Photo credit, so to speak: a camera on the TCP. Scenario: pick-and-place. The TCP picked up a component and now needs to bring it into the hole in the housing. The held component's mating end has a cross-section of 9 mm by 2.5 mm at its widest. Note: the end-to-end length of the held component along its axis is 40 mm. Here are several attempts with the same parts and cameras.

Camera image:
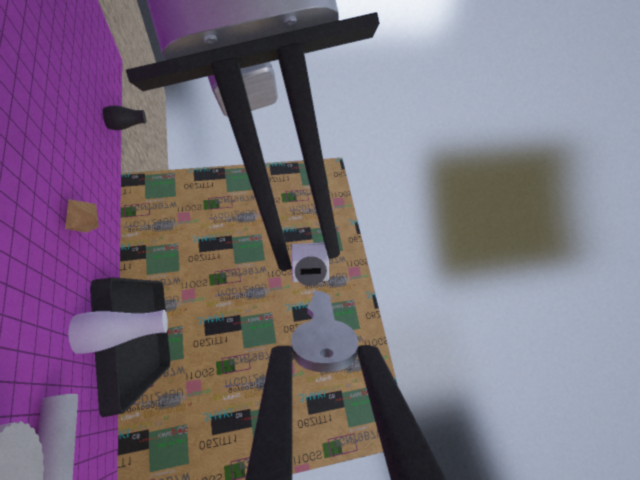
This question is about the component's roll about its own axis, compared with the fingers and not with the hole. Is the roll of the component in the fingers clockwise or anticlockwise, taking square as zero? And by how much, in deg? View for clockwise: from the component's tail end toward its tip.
anticlockwise, 2 degrees

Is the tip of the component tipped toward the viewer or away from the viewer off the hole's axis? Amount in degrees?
toward, 4 degrees

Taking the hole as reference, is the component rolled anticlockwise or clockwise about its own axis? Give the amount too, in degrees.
clockwise, 2 degrees

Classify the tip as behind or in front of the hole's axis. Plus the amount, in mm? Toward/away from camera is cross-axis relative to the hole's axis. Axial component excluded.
in front, 3.3 mm
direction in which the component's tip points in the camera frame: [-0.09, -0.41, 0.91]

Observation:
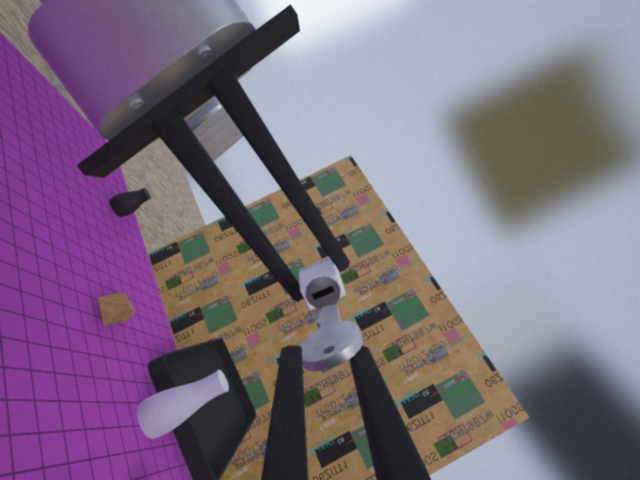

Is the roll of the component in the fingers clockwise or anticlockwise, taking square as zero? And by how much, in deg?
anticlockwise, 25 degrees

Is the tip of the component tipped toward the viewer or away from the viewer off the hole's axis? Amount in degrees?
away, 6 degrees

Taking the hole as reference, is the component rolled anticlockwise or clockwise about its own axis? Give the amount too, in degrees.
0 degrees

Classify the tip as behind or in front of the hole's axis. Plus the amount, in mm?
behind, 1.5 mm
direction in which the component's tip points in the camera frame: [-0.02, -0.21, 0.98]

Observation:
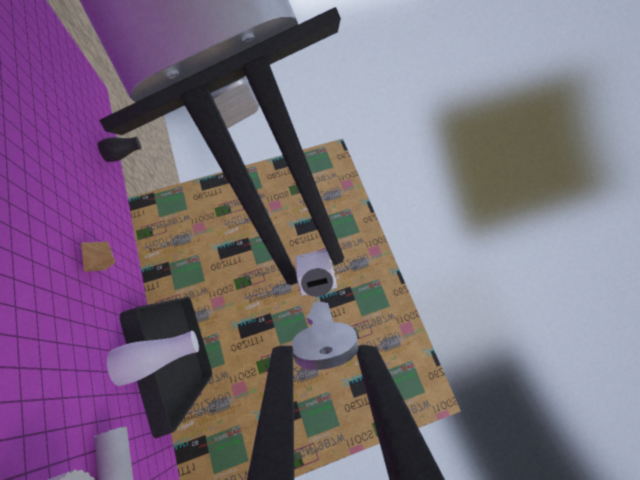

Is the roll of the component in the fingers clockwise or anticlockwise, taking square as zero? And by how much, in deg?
anticlockwise, 13 degrees

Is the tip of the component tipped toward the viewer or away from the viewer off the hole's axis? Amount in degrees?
away, 7 degrees

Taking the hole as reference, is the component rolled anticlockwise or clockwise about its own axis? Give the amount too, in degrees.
clockwise, 2 degrees

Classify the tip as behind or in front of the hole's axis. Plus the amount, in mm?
in front, 4.6 mm
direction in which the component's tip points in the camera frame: [-0.10, -0.26, 0.96]

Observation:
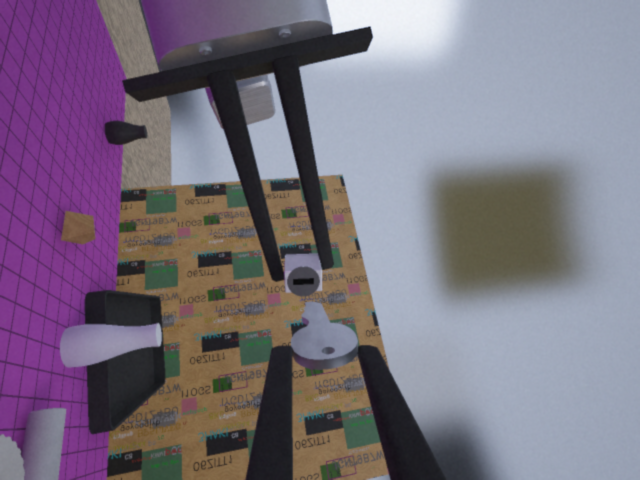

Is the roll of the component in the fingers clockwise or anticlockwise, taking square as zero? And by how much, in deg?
anticlockwise, 6 degrees

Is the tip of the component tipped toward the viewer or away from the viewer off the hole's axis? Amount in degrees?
away, 1 degree

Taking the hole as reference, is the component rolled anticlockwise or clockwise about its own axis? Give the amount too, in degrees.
anticlockwise, 3 degrees

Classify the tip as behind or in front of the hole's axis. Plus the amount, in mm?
in front, 0.9 mm
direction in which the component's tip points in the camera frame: [-0.20, -0.27, 0.94]
